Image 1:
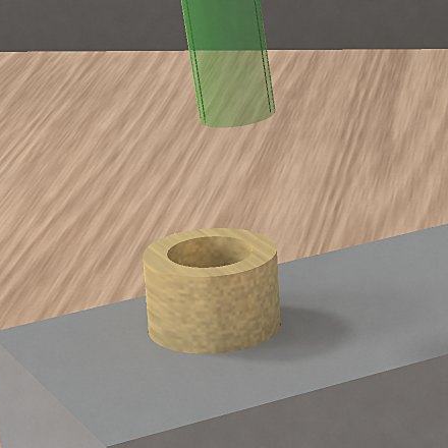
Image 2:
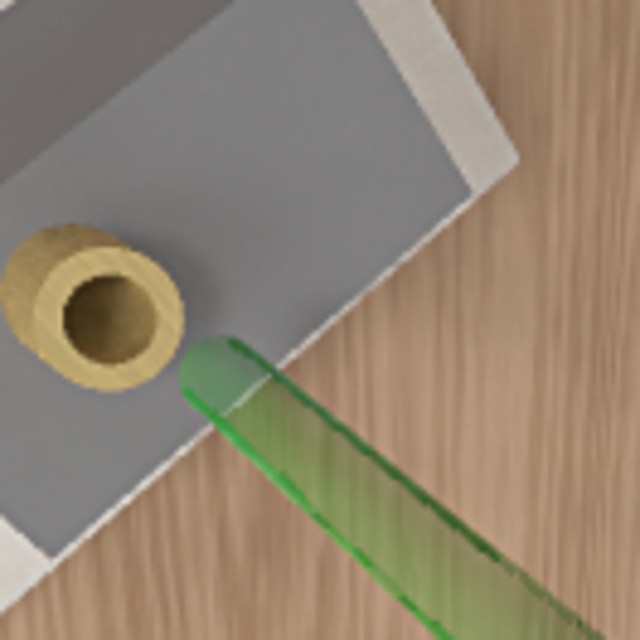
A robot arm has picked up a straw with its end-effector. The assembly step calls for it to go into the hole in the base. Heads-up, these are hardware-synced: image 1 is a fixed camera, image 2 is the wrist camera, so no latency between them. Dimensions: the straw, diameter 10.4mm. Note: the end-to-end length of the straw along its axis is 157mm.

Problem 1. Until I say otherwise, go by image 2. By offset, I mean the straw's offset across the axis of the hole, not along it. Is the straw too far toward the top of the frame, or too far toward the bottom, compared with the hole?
Too far toward the bottom

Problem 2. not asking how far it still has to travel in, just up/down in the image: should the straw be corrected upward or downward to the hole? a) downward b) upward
b

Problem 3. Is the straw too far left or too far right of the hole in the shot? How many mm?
Right, 4.9 mm

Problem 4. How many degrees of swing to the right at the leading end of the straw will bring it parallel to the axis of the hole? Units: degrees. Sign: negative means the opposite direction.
-5

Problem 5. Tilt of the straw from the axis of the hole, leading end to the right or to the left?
Right
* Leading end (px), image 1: [237, 115]
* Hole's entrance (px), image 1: [209, 251]
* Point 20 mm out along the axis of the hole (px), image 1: [201, 115]
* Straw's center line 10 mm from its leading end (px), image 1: [227, 44]
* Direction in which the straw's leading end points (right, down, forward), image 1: [0.13, 0.93, 0.34]
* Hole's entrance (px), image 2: [110, 320]
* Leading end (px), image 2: [221, 376]
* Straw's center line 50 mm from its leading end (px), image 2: [391, 526]
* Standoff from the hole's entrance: 20.4 mm
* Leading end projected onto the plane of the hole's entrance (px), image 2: [153, 328]
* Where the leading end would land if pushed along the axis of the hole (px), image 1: [245, 255]

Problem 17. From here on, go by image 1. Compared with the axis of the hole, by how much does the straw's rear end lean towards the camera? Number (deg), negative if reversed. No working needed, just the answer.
-1
